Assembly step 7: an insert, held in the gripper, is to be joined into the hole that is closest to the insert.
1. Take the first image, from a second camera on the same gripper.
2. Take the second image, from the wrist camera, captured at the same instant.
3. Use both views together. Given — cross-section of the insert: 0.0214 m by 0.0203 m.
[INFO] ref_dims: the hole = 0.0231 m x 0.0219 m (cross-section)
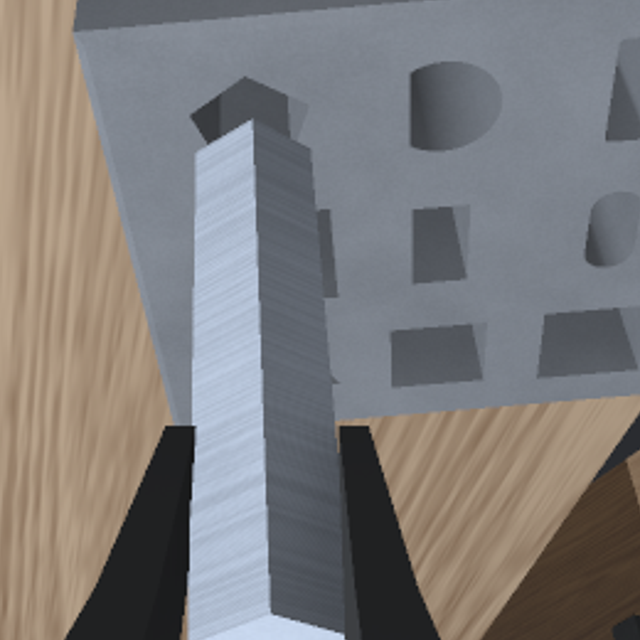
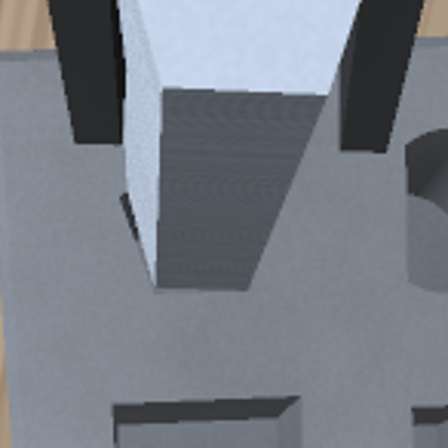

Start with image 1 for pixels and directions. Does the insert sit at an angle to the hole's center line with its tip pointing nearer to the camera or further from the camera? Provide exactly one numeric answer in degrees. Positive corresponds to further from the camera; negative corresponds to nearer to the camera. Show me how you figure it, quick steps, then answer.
If it were straight, the insert would be seen about 43° from end-on
It's seen about 43° from end-on
Its tail end leans 43 - 43 = 0°
Final answer: 0
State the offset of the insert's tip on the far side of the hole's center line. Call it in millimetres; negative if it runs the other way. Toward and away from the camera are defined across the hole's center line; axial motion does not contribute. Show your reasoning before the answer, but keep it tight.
Tip at (254, 163), hole at (251, 124)
Gap along the axis ≈ 9.2 mm
Pushed straight in, it lands at (252, 131)
Its miss has a component of 6.8 px further from the camera
Scale that way ≈ 3.87 px/mm
Offset = 6.8 / 3.87 = 1.8 mm
Final answer: +1.8
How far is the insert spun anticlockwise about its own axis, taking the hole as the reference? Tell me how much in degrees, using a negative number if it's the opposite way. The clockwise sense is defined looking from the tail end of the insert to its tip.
-4
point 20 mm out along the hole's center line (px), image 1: (253, 198)
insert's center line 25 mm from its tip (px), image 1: (257, 263)
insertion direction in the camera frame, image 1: [-0.05, -0.69, 0.72]
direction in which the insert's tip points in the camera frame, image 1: [-0.05, -0.69, 0.72]
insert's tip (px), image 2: (202, 220)
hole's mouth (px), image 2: (198, 221)
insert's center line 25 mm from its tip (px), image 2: (210, 177)
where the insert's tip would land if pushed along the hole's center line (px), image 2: (200, 234)
